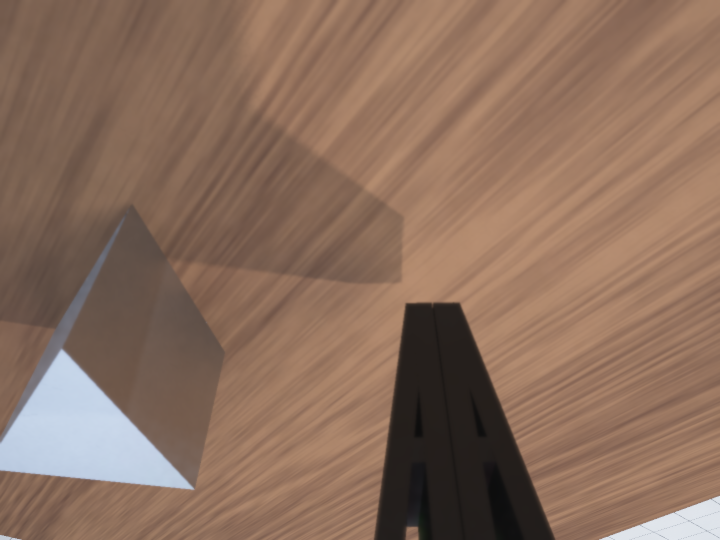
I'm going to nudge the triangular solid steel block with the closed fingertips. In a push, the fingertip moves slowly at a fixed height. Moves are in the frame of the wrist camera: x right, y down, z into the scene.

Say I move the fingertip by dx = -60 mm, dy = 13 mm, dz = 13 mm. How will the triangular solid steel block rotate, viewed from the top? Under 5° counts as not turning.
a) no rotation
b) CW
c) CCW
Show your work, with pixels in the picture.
The push goes from (429, 334) to (121, 390).
In the picture, it goes mostly left.
The center of mass is at (114, 365). Projected to the push's height, it's at (112, 370).
The push's line passes below the center of mass.
Pushing left, below the center of mass, turns it clockwise.
Answer: b
